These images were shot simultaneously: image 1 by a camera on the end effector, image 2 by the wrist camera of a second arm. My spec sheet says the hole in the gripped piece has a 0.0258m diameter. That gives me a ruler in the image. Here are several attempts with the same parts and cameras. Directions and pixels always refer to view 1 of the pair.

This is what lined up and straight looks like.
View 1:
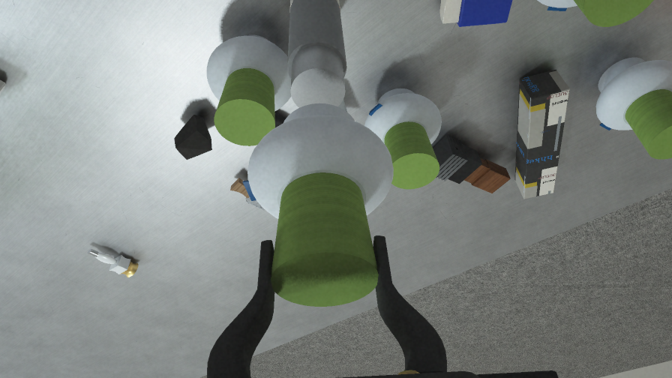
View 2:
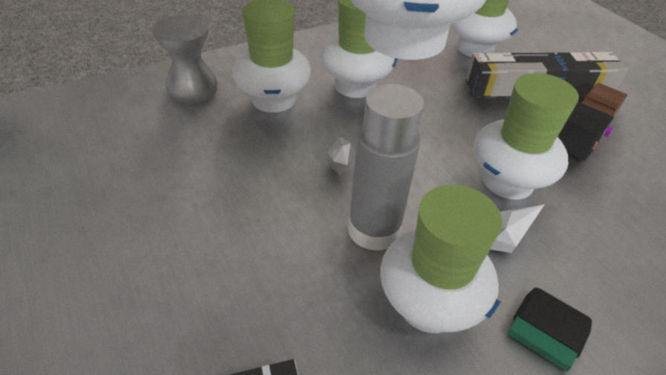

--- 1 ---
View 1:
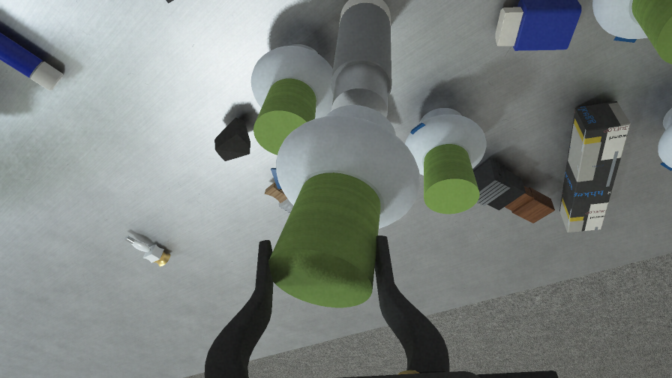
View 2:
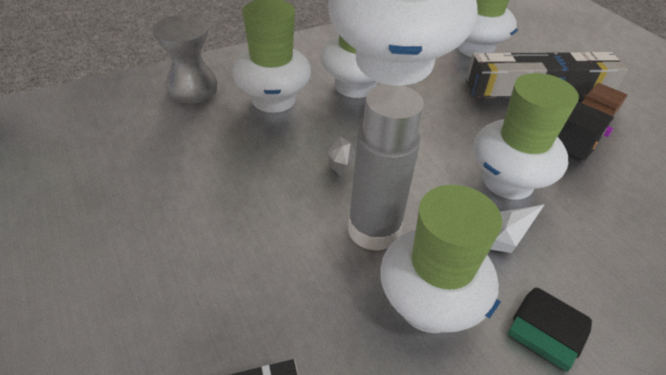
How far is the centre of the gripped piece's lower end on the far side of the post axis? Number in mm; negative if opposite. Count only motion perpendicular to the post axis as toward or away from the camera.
-3
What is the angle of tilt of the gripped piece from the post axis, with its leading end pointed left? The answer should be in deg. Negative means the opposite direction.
-8
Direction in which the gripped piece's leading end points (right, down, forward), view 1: [0.21, -0.73, 0.65]

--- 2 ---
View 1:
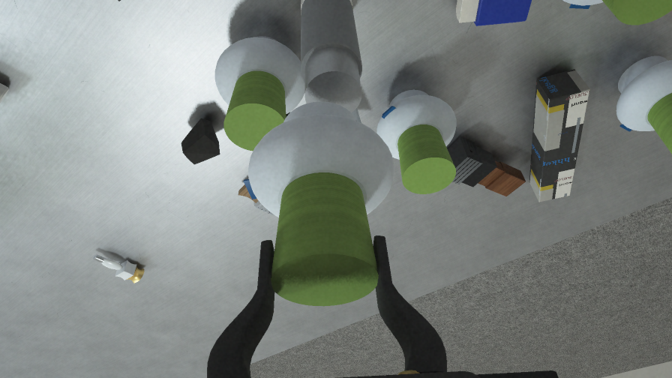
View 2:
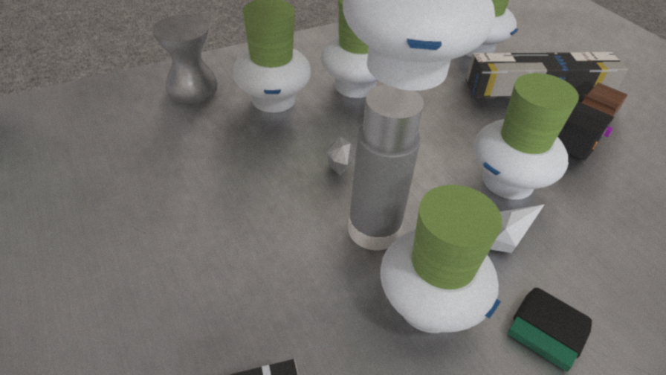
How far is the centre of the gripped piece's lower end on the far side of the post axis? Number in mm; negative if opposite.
3
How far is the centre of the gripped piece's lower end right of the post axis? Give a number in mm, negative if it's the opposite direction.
-6
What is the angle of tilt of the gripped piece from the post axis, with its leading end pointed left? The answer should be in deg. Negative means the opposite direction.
0
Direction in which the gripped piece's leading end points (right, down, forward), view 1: [-0.04, -0.76, 0.65]

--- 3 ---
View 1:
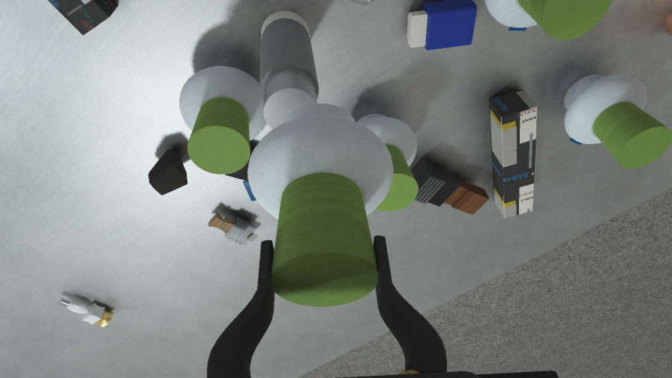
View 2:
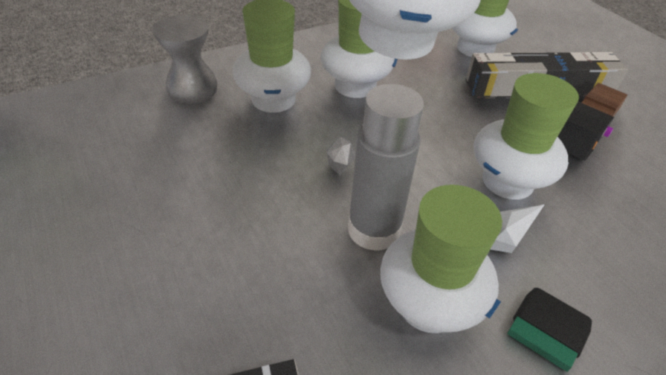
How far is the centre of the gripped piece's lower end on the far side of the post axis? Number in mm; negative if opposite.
-3
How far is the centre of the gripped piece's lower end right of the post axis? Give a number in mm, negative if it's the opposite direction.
11
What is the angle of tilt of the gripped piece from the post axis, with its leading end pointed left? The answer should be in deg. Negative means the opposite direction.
-4
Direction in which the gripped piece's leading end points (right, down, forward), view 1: [-0.05, -0.75, 0.66]

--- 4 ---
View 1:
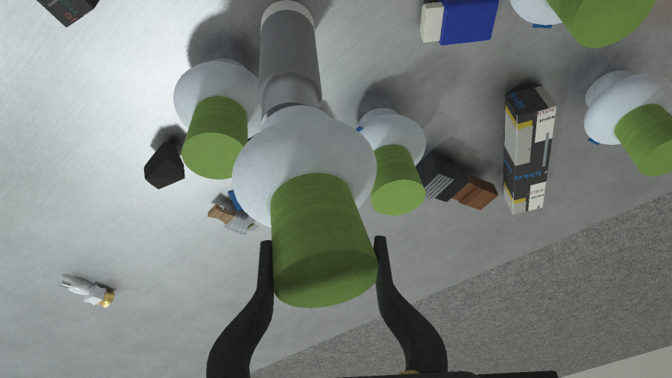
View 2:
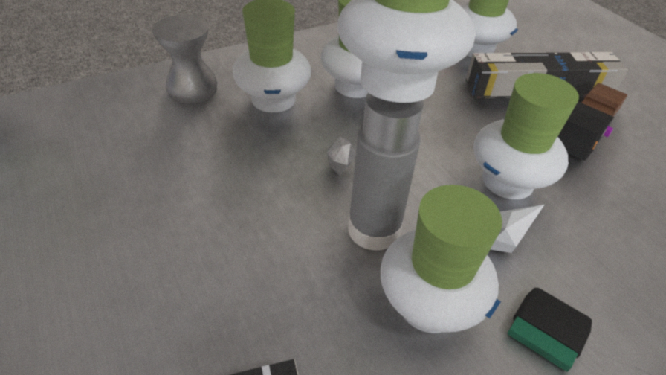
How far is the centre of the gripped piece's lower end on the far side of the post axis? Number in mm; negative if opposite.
0
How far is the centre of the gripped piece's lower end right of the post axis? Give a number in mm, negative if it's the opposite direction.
2
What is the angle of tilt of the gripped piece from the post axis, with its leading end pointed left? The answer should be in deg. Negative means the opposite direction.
6
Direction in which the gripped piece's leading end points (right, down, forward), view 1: [-0.20, -0.73, 0.66]

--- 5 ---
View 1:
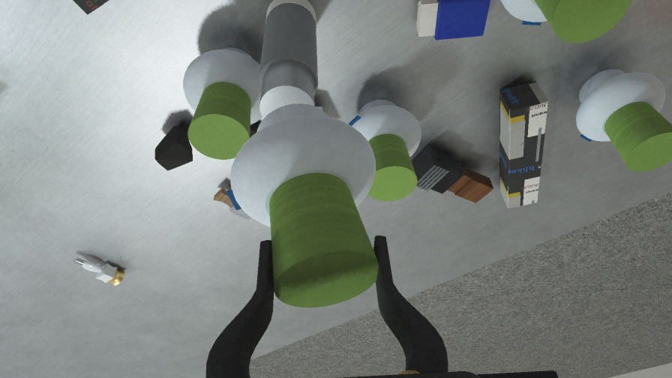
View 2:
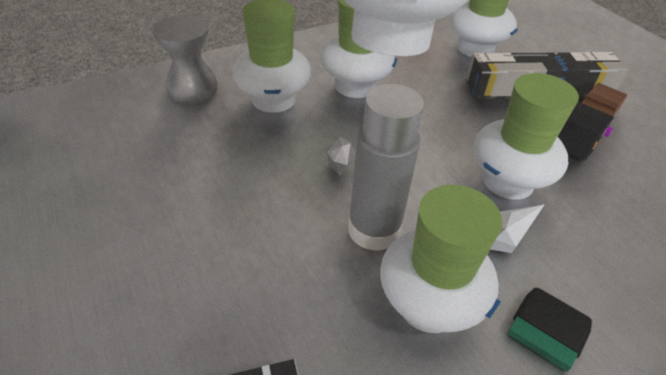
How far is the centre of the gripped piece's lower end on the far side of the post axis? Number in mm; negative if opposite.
-6
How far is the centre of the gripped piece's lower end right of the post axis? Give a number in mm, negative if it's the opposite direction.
4
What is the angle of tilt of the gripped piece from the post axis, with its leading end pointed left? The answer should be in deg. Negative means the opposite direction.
9
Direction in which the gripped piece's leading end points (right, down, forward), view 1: [-0.21, -0.74, 0.64]
